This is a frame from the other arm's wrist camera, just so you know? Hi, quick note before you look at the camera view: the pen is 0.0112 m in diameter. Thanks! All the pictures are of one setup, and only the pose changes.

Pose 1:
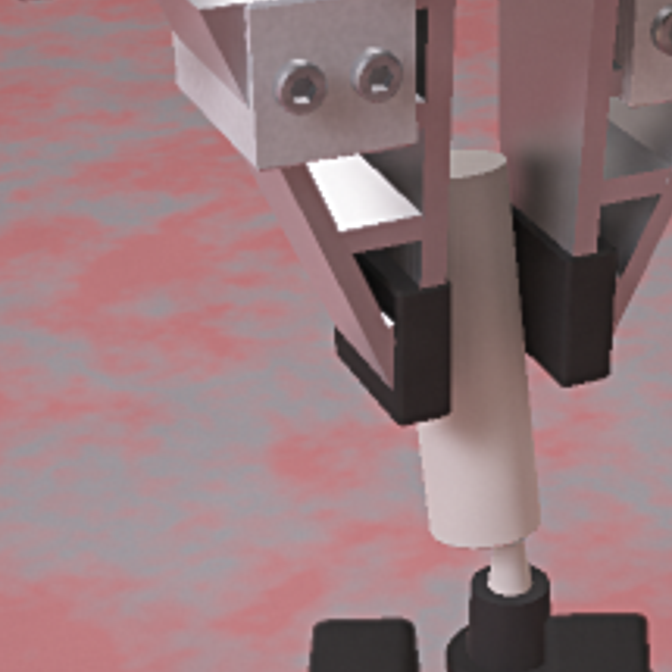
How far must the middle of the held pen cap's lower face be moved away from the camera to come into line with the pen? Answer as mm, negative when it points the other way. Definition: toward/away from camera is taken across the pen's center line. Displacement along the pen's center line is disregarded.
+0.2

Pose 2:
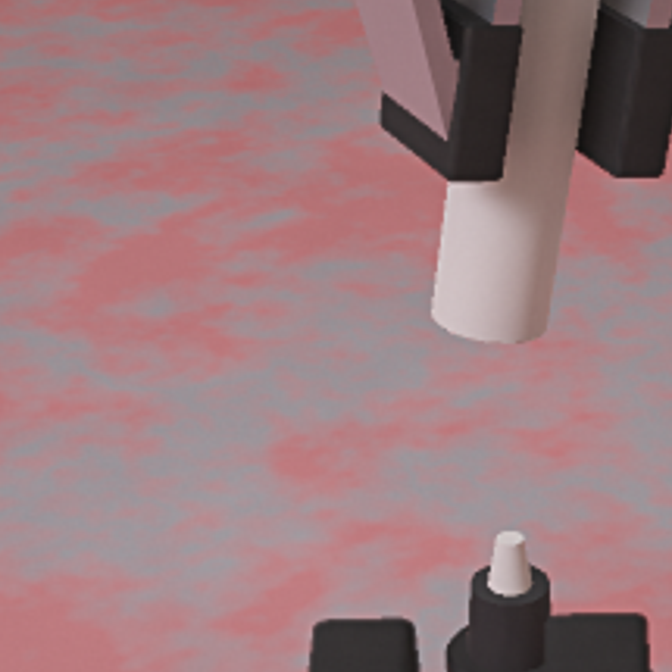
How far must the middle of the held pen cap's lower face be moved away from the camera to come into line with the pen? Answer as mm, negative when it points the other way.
-3.9

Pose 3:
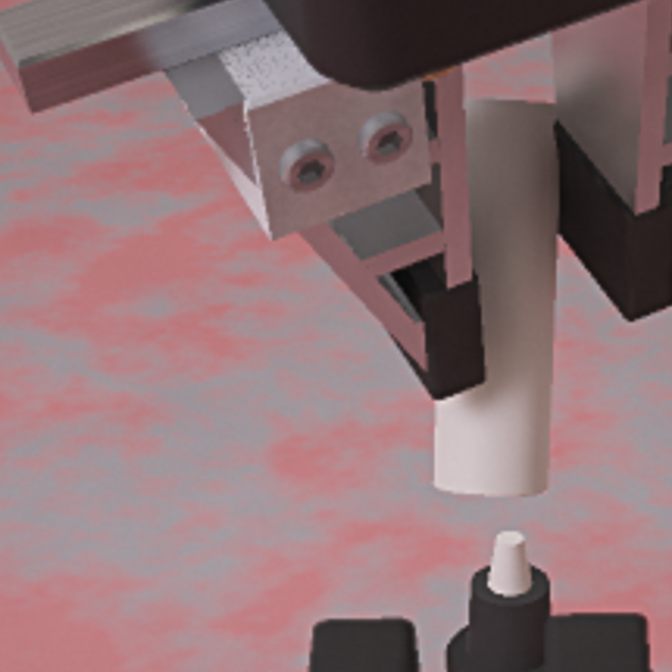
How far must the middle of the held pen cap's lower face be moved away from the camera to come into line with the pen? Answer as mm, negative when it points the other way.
+3.9

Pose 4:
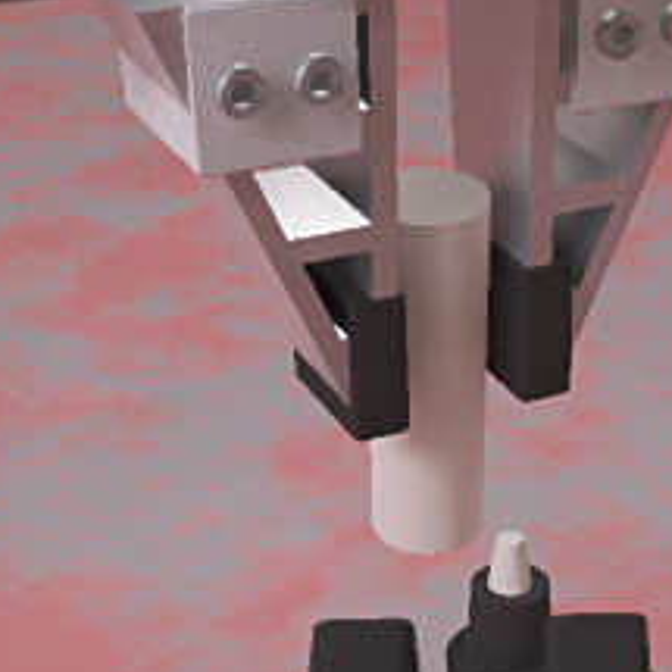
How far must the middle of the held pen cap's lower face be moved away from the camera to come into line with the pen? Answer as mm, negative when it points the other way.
-2.8

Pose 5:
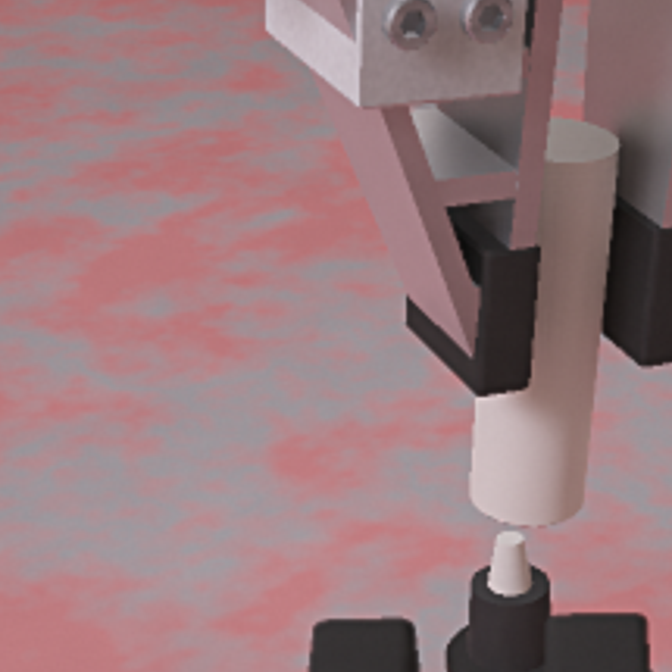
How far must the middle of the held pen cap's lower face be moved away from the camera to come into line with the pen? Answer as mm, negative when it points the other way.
+3.7

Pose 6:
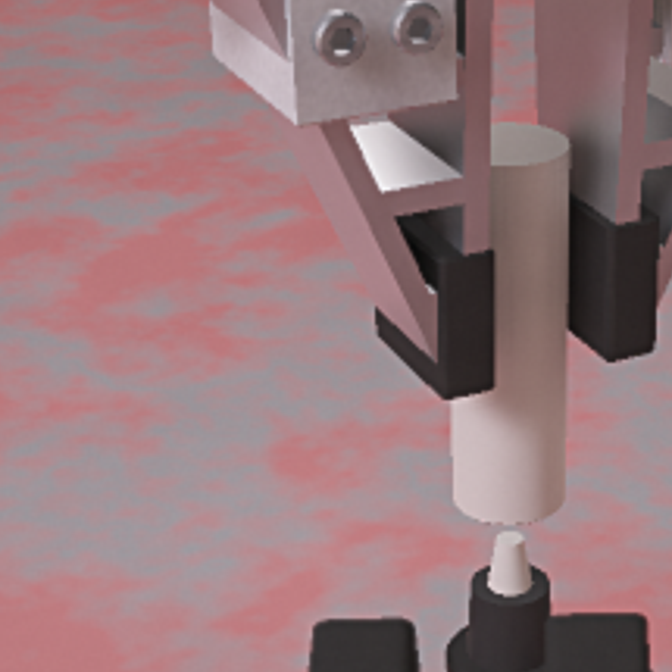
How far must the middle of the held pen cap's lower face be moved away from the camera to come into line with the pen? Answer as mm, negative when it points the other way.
0.0

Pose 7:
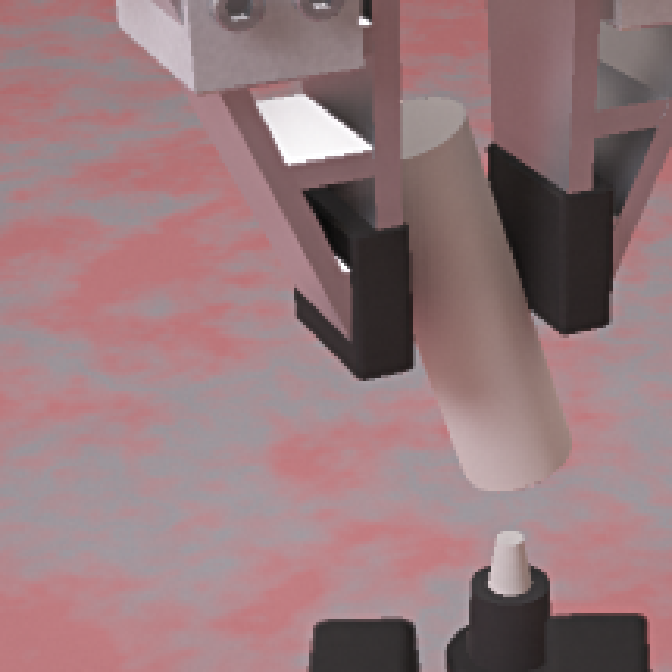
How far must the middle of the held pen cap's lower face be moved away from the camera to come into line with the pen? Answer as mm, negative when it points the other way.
-1.0

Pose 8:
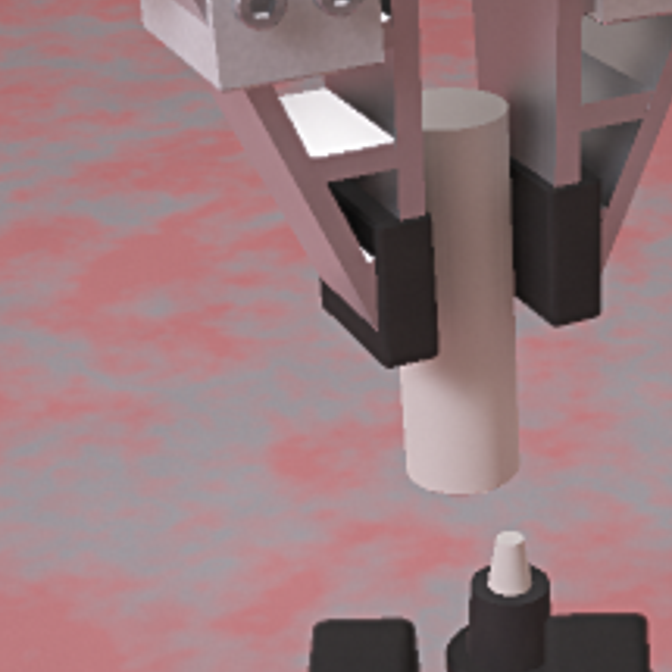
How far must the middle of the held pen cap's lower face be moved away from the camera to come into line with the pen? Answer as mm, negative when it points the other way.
-0.9
